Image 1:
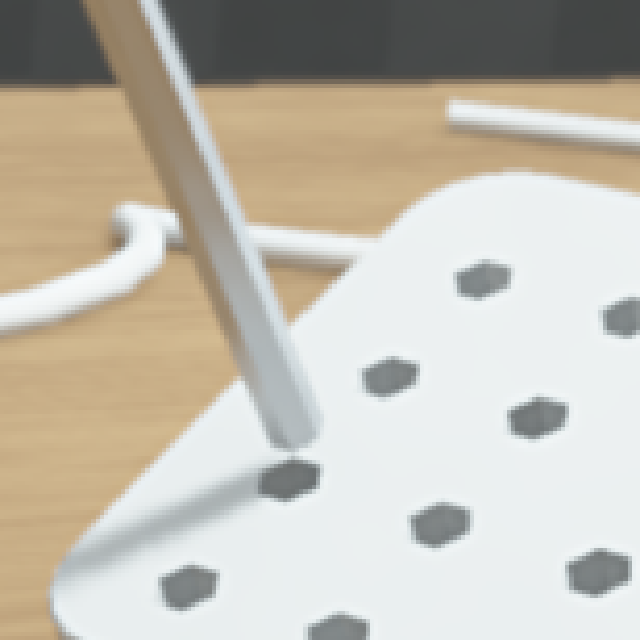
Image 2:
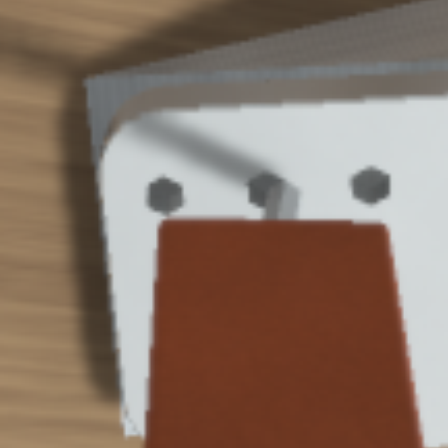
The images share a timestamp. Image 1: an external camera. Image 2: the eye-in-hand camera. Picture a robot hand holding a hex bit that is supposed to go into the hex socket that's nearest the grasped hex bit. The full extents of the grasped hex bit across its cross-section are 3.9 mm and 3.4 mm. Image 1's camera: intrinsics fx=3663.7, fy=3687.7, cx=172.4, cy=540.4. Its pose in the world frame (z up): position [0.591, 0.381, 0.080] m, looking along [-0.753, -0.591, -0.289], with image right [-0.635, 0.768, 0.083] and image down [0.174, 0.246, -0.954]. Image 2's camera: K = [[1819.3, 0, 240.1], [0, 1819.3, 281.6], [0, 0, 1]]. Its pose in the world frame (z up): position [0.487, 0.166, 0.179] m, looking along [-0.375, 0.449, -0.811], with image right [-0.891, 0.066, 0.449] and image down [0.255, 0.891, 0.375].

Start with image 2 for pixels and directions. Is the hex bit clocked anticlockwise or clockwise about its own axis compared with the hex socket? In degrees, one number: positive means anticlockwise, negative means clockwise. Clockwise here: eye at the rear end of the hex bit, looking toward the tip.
-5
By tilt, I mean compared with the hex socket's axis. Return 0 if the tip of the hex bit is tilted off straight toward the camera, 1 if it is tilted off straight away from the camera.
1
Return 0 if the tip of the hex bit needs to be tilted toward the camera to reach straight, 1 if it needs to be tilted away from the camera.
0
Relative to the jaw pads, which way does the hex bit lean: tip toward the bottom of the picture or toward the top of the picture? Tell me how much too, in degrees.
down, 9°
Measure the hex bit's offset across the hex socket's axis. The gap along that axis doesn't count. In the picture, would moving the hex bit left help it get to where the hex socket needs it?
Yes
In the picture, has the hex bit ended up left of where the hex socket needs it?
No
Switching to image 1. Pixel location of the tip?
(298, 436)
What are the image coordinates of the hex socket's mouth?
(289, 479)
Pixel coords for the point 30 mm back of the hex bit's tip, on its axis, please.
(141, 52)
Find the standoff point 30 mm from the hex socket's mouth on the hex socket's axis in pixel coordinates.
(183, 91)
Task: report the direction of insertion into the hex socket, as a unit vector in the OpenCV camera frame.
[0.23, 0.76, 0.61]
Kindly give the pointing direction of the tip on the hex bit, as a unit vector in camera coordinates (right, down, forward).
[0.33, 0.74, 0.58]
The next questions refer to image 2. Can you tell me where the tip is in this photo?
(284, 197)
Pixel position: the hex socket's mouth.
(267, 191)
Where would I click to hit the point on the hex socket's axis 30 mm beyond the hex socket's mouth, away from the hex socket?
(261, 320)
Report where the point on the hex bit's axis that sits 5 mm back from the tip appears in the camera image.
(281, 212)
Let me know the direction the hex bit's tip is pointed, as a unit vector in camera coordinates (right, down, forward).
[0.09, -0.37, 0.93]
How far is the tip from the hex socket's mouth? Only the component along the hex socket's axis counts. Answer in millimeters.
2.1 mm
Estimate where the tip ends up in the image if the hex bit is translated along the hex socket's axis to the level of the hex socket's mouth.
(285, 189)
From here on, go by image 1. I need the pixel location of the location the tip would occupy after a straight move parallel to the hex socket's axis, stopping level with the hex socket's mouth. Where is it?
(305, 461)
